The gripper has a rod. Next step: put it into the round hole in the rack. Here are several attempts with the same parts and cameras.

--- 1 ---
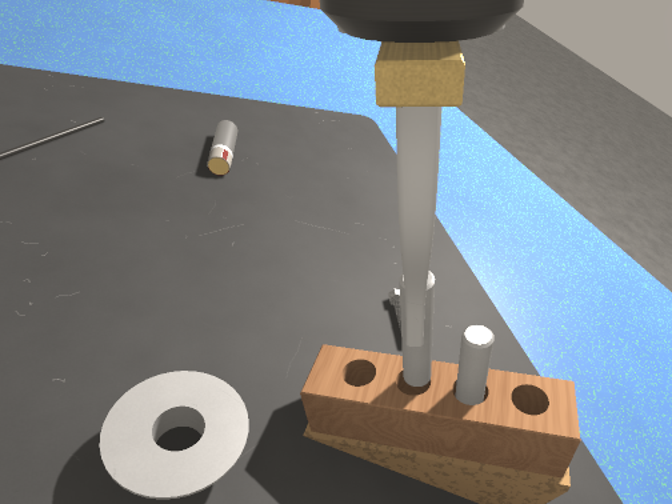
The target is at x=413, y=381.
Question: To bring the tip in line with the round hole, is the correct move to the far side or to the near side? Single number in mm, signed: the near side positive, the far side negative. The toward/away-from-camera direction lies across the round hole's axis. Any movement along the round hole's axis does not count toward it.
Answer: 1.2
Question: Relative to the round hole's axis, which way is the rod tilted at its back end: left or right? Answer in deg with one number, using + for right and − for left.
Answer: 0
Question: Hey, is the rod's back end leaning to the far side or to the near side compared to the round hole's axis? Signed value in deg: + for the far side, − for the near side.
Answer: -5

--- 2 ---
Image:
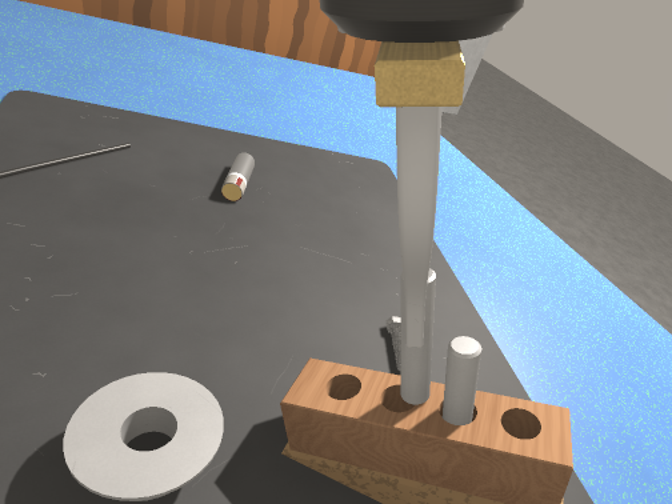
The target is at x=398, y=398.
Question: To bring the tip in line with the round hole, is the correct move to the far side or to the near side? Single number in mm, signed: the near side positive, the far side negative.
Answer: 1.5
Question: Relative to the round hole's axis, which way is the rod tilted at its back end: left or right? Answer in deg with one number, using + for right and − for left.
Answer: 0
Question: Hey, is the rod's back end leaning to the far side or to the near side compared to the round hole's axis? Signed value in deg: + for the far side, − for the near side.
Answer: 0

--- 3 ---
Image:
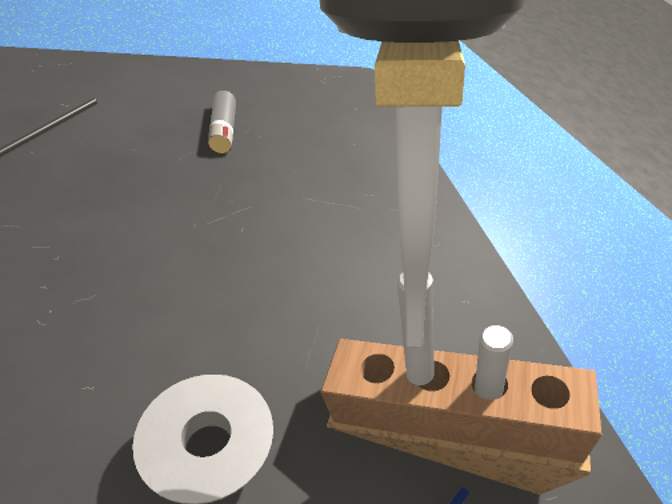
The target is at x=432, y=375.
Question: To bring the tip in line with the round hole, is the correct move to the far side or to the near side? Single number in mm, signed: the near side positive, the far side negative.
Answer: 0.6
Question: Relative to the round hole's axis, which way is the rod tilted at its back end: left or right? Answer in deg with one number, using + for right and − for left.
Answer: 1
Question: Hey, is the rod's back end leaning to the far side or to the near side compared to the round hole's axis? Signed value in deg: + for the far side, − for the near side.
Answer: 2

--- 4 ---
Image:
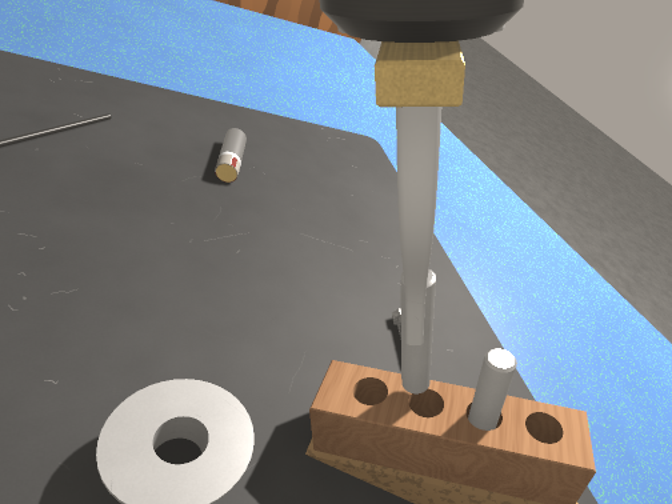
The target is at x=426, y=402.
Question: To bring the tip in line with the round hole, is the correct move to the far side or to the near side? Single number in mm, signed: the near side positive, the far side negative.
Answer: 4.6
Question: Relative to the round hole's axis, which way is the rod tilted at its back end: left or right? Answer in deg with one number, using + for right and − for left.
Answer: -4
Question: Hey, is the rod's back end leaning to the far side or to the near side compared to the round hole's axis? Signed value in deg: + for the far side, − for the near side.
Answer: -4

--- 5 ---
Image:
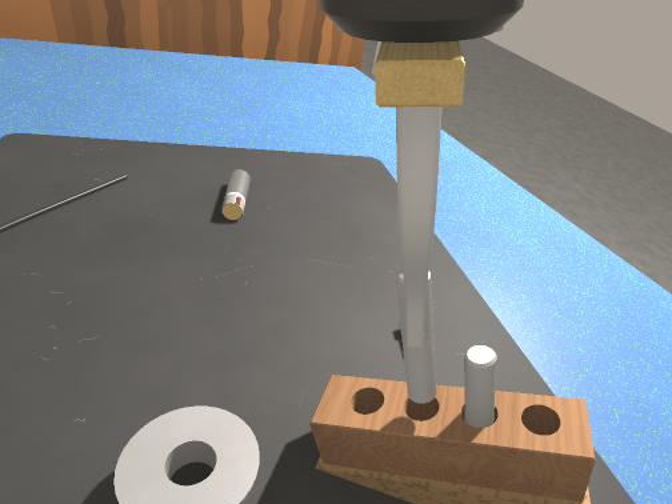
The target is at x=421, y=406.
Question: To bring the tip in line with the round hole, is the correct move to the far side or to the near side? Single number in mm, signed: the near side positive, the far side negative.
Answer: -1.3
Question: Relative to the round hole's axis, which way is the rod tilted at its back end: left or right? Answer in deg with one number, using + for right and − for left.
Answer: 1
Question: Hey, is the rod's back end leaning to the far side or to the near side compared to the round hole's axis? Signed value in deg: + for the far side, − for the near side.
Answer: 2

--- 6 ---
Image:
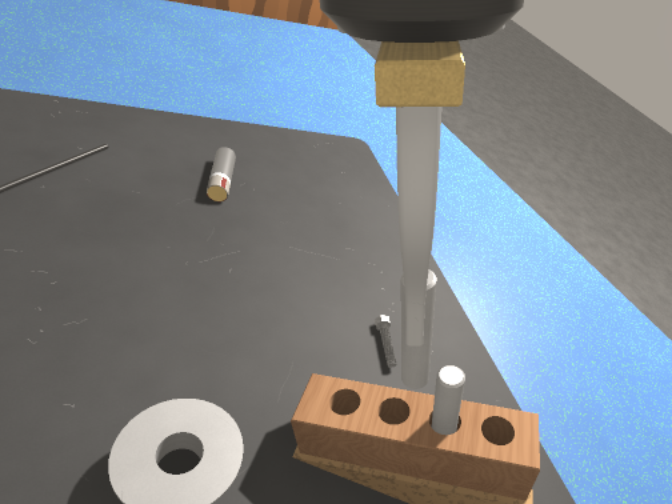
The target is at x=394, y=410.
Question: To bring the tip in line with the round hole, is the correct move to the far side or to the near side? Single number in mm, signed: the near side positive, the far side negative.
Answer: -2.1
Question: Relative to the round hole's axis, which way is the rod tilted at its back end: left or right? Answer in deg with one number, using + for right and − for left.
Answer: -1
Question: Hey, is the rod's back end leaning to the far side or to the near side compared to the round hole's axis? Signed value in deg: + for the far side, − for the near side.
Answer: -3

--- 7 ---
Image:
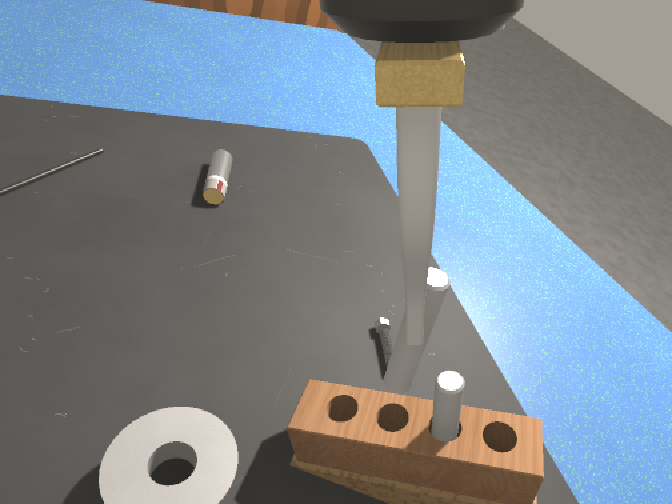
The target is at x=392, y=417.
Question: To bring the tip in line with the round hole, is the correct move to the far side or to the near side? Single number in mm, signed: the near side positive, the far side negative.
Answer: -0.1
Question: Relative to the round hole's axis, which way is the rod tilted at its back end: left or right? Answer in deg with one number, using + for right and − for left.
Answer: 13

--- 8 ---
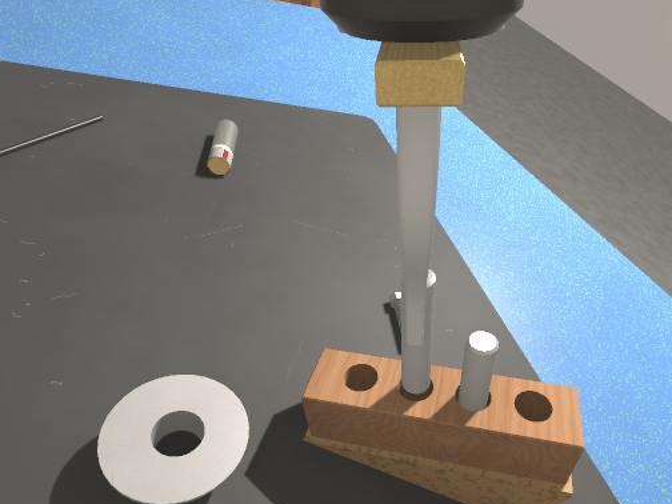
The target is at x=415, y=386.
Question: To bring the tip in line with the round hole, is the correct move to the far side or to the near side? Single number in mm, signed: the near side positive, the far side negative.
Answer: 0.0
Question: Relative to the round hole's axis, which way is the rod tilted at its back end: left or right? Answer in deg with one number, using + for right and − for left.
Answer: 0
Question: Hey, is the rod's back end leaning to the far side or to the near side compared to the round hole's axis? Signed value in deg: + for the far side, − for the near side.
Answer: 0
